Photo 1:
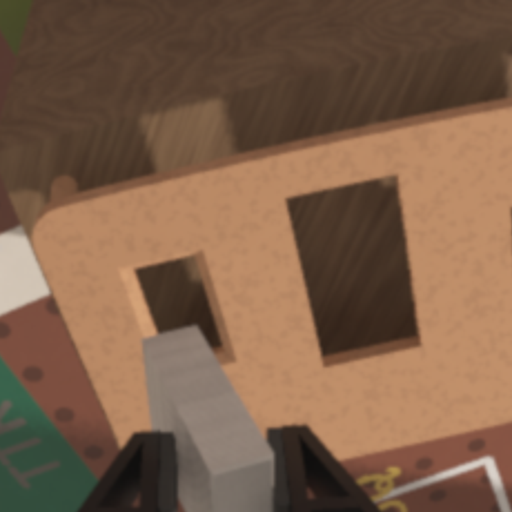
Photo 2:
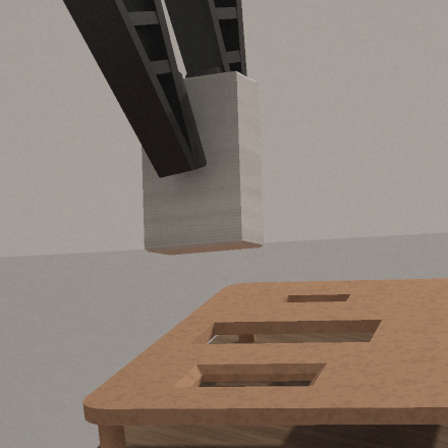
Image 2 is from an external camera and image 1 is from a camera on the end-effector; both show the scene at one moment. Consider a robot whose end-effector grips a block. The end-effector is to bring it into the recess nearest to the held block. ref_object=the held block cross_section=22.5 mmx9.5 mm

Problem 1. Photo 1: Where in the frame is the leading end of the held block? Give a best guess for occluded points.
(172, 384)
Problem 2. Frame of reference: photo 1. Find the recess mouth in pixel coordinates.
(180, 317)
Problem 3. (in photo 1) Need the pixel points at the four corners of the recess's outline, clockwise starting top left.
(131, 274), (194, 259), (225, 356), (166, 370)
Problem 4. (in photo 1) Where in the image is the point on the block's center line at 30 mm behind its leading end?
(233, 498)
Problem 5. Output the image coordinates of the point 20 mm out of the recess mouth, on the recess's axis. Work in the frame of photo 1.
(184, 387)
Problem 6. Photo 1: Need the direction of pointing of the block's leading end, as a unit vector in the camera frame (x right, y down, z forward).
[-0.40, -0.57, 0.72]
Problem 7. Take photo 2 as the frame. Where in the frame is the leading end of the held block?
(204, 249)
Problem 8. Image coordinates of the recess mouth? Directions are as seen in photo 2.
(251, 374)
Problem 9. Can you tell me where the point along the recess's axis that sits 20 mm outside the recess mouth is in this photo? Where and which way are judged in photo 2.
(244, 282)
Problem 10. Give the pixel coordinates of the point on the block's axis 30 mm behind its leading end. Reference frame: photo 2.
(199, 106)
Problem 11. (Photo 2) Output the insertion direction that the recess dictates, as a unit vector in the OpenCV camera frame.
[0.05, 0.97, 0.23]
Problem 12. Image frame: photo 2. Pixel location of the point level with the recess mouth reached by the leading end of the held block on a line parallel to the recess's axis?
(215, 375)
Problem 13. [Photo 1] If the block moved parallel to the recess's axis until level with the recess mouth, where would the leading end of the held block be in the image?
(168, 287)
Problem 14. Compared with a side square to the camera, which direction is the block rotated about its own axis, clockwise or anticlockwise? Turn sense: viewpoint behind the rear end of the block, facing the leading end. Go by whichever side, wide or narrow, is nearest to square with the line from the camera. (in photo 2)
Clockwise
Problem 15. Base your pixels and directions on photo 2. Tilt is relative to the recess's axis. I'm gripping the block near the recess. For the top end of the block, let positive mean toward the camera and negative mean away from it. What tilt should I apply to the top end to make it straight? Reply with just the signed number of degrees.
16.4
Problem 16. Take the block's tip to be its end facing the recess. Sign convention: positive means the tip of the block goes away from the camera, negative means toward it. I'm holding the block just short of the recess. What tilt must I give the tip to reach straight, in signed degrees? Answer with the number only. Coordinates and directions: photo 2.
16.4
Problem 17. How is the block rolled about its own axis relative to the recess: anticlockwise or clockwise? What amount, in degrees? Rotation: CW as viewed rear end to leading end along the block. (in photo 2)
Clockwise, 12.0°
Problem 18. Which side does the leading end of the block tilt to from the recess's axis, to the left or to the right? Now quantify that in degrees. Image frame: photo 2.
Left, 3.0°
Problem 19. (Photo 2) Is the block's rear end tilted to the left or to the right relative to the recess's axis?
Right
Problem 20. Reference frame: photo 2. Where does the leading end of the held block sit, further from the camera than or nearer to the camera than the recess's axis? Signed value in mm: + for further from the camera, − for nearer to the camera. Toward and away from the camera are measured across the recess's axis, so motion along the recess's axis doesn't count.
2
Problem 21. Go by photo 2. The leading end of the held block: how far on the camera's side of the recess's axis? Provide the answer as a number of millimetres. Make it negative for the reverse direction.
-2
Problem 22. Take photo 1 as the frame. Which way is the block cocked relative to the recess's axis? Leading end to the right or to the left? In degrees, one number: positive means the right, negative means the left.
-15.7
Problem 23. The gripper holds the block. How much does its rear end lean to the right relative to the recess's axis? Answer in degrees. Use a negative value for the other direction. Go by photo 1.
15.7
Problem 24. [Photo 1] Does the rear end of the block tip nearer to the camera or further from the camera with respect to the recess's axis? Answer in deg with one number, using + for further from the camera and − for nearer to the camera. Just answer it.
-5.5
